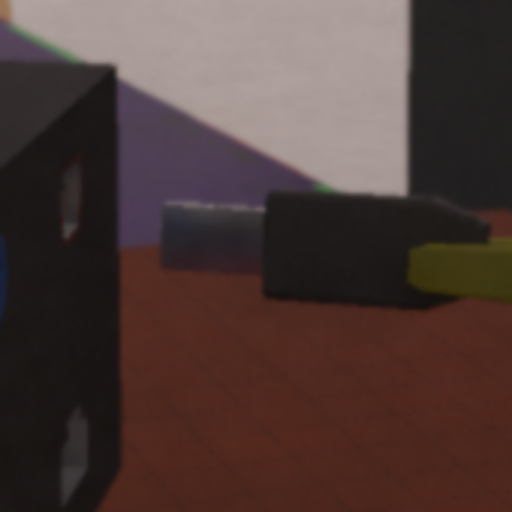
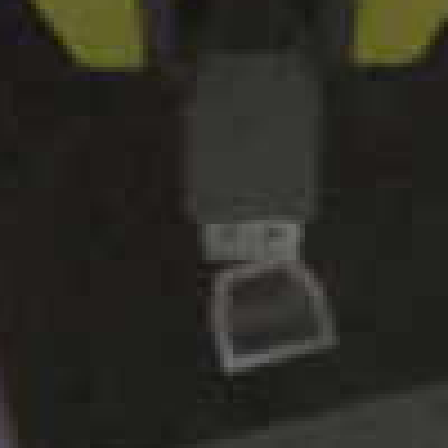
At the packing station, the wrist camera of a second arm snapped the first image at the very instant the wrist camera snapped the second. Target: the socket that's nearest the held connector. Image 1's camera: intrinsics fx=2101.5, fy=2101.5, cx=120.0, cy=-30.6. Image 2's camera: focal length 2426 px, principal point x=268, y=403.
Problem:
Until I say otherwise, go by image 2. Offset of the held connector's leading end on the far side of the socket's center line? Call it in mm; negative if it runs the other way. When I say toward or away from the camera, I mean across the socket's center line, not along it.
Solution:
4
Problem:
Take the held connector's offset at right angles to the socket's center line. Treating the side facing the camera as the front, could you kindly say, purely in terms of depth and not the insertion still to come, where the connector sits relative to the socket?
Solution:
Behind it
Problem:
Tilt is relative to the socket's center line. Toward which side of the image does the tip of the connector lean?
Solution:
Left
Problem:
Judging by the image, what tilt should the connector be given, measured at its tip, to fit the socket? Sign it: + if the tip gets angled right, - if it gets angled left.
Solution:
2°
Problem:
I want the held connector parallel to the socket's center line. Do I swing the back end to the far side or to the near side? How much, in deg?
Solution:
near side, 1°
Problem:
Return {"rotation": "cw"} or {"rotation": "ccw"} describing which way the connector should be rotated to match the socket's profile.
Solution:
{"rotation": "ccw"}
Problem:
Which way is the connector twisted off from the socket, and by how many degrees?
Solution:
Clockwise, 14°
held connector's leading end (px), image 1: x=167, y=235
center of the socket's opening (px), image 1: x=70, y=199
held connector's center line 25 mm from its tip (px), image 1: x=387, y=250
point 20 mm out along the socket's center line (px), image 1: x=243, y=208
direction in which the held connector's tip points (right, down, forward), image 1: [-0.97, -0.03, 0.26]
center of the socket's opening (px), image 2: x=268, y=310
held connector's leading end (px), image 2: x=251, y=222
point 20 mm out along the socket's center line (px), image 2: x=258, y=216
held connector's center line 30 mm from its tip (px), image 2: x=248, y=49
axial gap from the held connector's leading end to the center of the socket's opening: 11 mm
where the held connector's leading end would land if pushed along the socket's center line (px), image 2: x=257, y=275
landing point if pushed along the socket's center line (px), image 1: x=71, y=230
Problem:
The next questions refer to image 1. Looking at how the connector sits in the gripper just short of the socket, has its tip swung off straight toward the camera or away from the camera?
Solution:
Its tip has swung 2° away from the camera.
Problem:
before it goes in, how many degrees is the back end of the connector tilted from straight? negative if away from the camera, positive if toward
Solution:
+2°
